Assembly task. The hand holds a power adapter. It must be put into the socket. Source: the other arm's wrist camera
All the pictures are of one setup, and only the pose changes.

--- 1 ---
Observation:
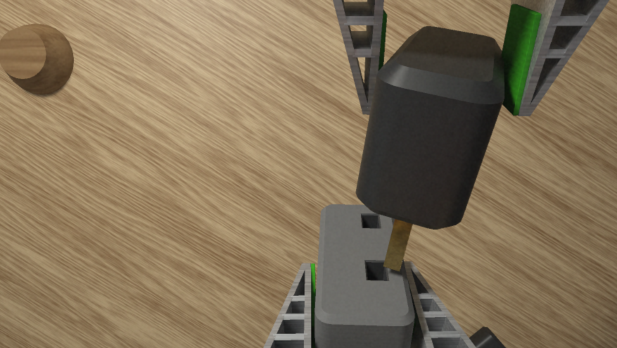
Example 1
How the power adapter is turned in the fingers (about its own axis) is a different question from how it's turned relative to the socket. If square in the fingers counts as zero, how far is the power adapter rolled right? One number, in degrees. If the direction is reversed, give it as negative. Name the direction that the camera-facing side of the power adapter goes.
-18

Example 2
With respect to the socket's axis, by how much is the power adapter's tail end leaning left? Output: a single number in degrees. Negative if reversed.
-7

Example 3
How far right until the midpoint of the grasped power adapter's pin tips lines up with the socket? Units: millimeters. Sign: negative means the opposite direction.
-7

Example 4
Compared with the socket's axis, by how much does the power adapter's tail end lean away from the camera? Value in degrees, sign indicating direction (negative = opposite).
-1

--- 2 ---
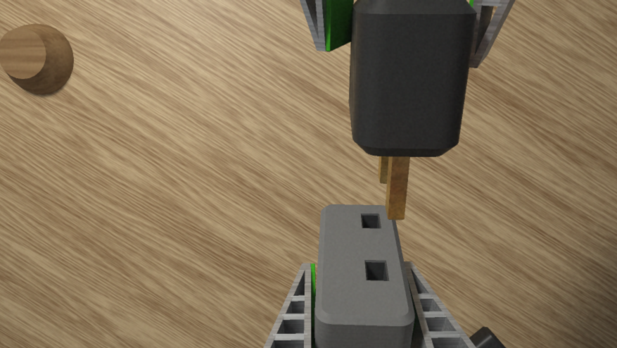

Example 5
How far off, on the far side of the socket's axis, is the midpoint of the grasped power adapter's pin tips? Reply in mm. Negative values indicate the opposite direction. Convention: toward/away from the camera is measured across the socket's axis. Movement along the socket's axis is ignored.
8

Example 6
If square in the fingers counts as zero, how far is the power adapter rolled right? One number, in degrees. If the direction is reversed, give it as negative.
25

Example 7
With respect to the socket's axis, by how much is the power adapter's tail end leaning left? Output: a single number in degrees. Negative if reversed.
1

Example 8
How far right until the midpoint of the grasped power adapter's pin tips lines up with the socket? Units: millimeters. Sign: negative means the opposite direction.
-3

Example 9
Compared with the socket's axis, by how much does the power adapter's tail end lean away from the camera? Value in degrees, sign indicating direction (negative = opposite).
5
